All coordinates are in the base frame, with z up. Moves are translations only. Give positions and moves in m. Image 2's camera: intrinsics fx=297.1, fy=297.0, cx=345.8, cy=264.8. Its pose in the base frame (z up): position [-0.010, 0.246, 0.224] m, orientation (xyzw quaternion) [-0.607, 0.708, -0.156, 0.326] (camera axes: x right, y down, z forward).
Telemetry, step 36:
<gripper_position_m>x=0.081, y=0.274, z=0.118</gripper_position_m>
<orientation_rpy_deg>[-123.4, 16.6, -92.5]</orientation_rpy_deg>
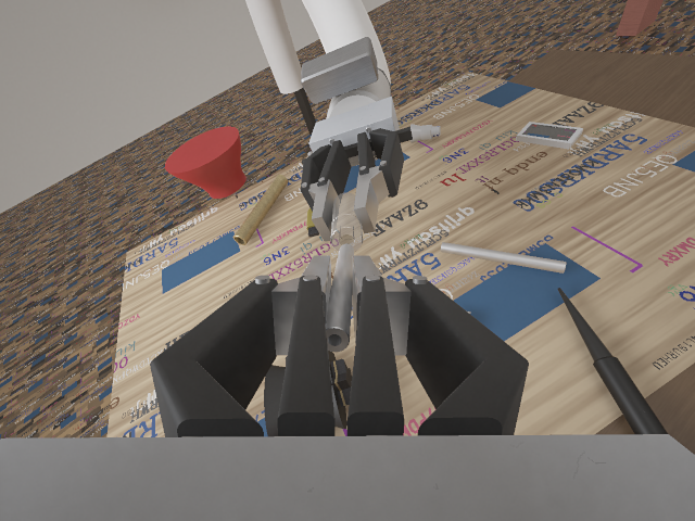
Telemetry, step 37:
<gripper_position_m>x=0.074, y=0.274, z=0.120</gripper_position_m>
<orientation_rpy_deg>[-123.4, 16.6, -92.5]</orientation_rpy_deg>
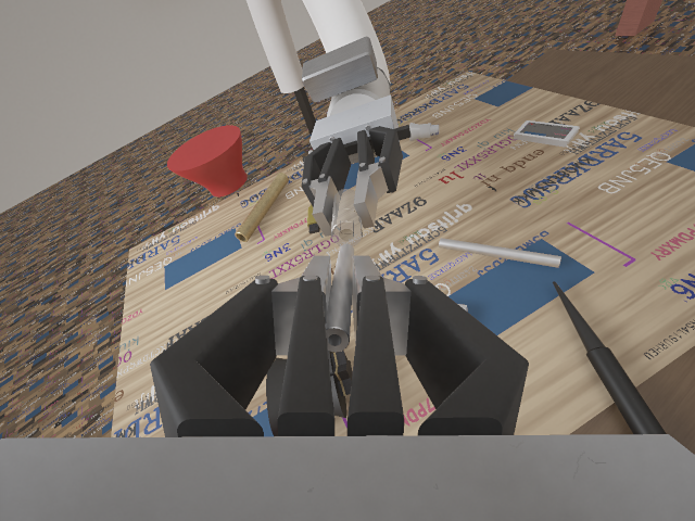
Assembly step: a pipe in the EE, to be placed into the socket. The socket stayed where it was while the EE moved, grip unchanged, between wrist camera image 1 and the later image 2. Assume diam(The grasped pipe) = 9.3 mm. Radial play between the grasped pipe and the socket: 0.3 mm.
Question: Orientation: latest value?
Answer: [-123.4, 16.6, -92.5]
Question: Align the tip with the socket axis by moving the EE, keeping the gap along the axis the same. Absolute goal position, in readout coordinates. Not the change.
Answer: x=0.074, y=0.274, z=0.119
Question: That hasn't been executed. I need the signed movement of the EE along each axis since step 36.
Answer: x=-0.007, y=0.000, z=0.002
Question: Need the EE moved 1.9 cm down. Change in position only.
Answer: x=0.000, y=0.000, z=-0.019
